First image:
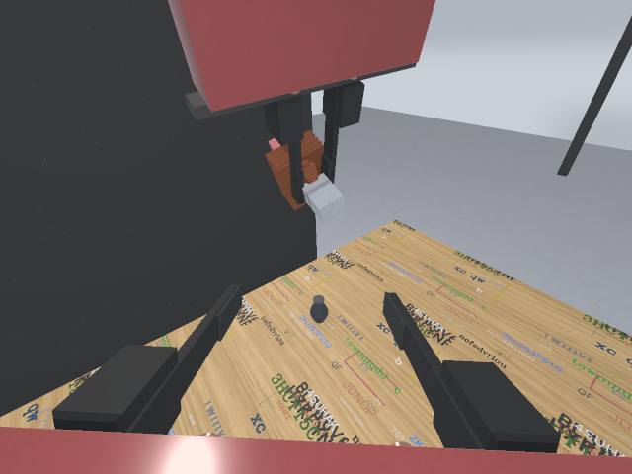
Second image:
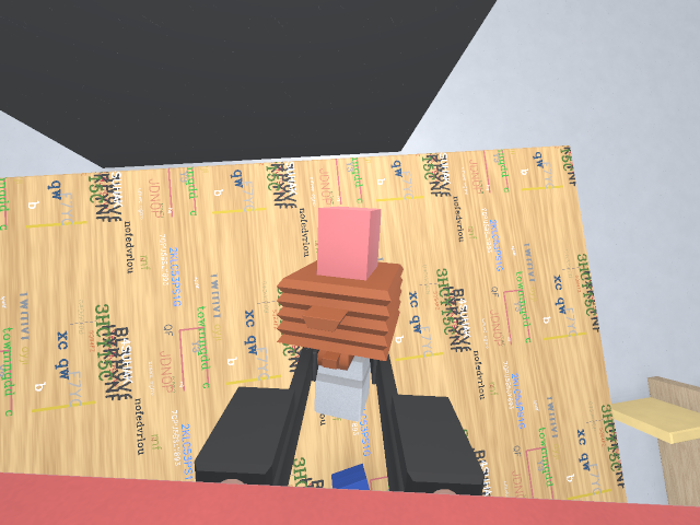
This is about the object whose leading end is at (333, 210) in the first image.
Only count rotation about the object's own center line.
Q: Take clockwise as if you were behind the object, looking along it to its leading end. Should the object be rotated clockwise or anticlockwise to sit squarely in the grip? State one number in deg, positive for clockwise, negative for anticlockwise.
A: -14
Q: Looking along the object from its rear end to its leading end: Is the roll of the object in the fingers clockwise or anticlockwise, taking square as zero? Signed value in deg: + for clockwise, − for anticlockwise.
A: 14
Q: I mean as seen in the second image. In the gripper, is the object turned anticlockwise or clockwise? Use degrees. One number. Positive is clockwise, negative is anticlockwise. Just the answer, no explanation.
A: 14
